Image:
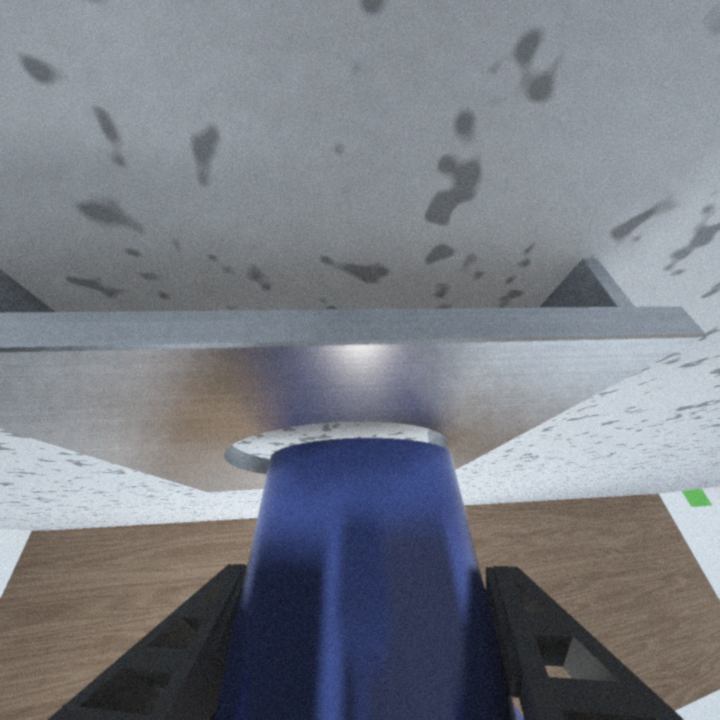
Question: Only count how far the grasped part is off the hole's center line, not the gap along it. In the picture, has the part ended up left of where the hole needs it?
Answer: No

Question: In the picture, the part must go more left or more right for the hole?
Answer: More left

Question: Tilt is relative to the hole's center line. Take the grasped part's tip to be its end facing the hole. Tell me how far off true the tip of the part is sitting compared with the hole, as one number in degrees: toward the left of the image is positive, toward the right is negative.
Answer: -3°
